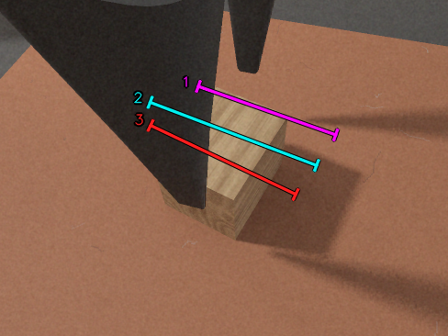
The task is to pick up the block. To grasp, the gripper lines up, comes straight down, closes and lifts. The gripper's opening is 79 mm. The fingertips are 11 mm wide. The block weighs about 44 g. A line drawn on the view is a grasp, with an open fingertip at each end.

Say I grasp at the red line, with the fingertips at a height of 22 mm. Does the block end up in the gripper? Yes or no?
Yes
